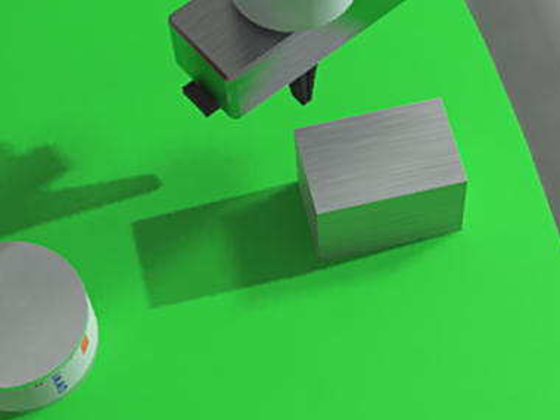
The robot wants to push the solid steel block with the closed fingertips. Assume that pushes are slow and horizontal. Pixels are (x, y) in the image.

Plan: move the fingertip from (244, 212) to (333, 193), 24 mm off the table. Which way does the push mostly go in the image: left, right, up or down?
right

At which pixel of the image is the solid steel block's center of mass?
(379, 180)

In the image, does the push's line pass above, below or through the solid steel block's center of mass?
Through it

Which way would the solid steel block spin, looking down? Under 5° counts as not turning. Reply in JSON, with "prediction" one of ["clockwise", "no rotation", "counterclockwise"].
{"prediction": "no rotation"}
